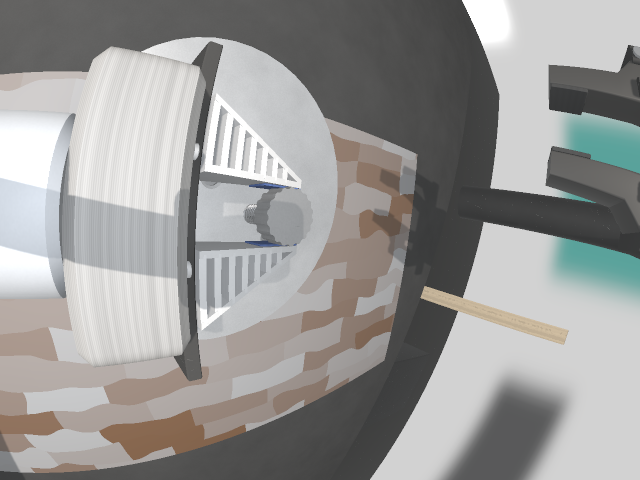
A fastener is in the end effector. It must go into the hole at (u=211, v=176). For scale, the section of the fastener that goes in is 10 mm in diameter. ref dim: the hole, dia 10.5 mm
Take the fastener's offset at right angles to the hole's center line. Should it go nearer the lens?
Yes
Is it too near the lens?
No
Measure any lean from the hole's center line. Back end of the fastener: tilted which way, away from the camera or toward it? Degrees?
Away from the camera, 3°
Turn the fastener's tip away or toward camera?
away
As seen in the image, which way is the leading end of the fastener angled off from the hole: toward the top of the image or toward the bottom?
bottom
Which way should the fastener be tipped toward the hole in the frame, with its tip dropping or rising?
rising
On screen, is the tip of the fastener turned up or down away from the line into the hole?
down
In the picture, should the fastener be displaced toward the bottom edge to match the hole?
No
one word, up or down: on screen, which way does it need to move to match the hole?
up
